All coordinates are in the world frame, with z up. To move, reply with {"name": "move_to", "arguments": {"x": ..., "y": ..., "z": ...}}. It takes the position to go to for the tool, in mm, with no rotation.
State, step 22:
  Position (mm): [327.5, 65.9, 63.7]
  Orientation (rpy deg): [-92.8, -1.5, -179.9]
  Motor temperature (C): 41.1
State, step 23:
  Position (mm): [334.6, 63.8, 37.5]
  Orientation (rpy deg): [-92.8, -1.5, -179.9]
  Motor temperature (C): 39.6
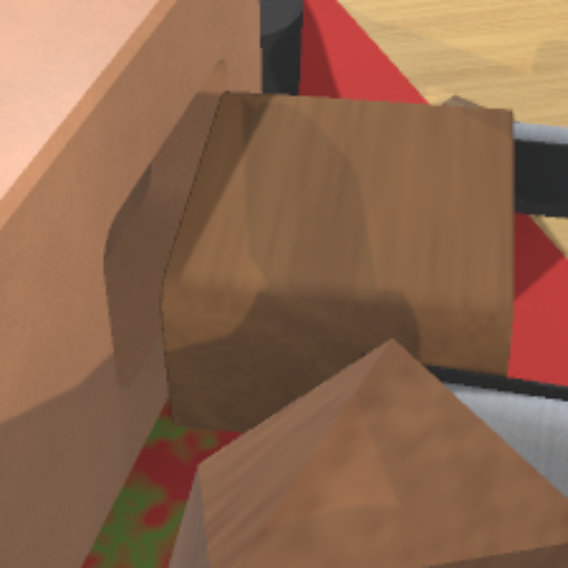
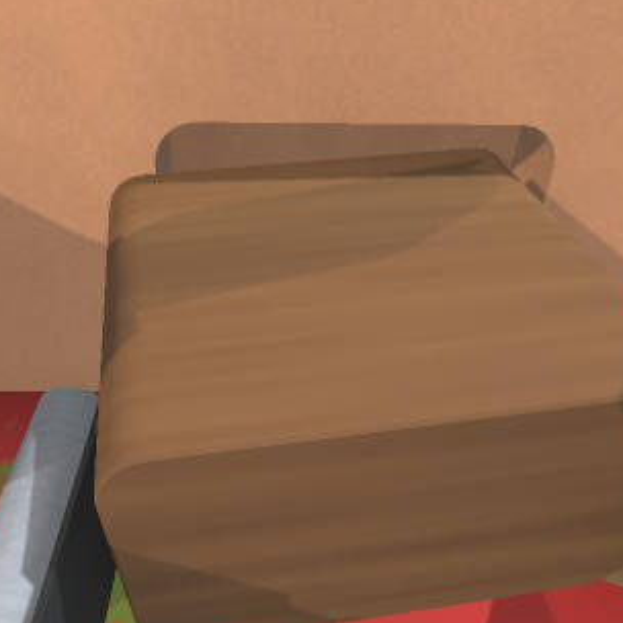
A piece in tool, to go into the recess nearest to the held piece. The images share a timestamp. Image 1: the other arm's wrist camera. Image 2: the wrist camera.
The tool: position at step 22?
[327.5, 65.9, 63.7]
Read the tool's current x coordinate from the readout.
334.6 mm
